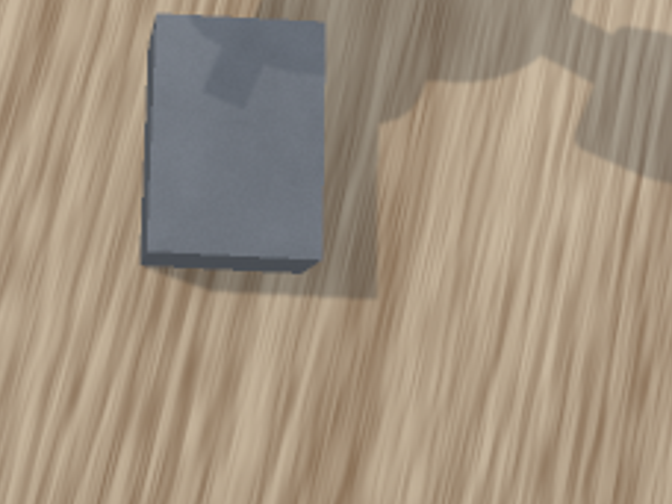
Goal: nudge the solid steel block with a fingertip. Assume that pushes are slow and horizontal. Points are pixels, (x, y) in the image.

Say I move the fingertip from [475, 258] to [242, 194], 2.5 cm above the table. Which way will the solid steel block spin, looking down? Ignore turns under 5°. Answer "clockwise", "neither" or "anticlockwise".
clockwise
